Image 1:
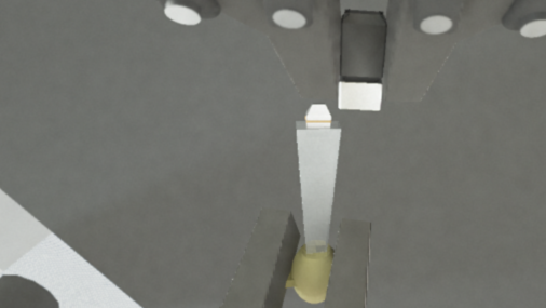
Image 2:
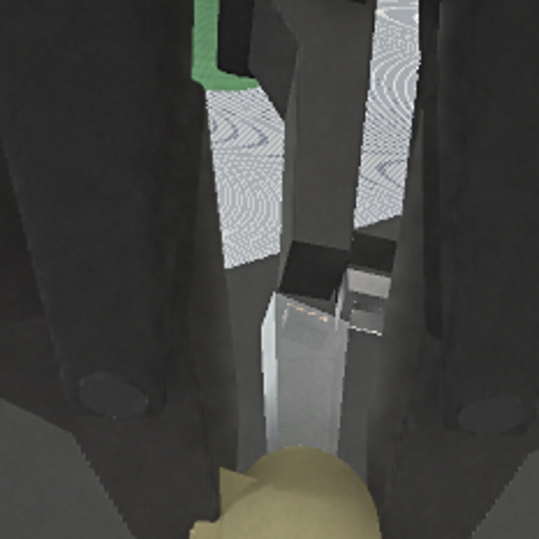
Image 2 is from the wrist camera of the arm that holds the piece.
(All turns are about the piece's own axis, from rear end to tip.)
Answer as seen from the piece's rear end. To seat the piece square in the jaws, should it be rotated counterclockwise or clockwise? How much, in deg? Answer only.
19° counterclockwise
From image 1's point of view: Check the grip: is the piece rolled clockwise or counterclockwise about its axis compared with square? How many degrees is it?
19° counterclockwise
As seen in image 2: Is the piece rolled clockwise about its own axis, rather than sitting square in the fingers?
Yes
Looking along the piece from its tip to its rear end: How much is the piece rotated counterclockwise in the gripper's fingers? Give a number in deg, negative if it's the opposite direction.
19
